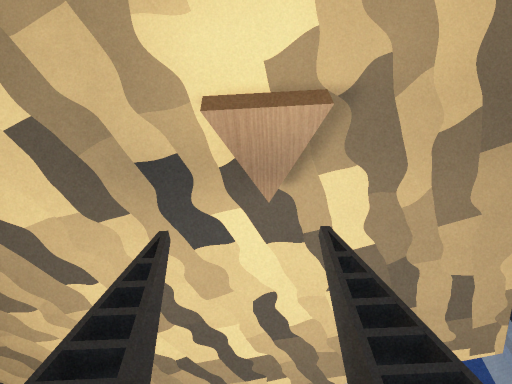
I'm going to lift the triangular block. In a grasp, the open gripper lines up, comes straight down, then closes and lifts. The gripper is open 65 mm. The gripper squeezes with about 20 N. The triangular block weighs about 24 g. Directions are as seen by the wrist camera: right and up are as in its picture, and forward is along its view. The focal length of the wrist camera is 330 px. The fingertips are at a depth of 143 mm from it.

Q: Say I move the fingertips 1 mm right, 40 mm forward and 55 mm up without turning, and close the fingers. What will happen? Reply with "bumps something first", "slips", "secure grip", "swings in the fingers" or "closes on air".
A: bumps something first

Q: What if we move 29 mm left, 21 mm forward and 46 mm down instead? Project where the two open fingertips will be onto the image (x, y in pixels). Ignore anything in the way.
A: (122, 323) and (253, 317)

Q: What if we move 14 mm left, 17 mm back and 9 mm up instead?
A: (121, 216) and (292, 211)

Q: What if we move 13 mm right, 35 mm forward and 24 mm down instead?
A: (210, 271) and (330, 267)

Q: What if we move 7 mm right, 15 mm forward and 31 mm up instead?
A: (192, 167) and (328, 163)

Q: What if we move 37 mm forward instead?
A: (187, 226) and (306, 222)

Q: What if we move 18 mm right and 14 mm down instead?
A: (212, 267) and (361, 262)

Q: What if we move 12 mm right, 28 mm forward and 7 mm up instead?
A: (206, 215) and (331, 211)

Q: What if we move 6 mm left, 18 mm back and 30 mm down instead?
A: (140, 321) and (312, 313)
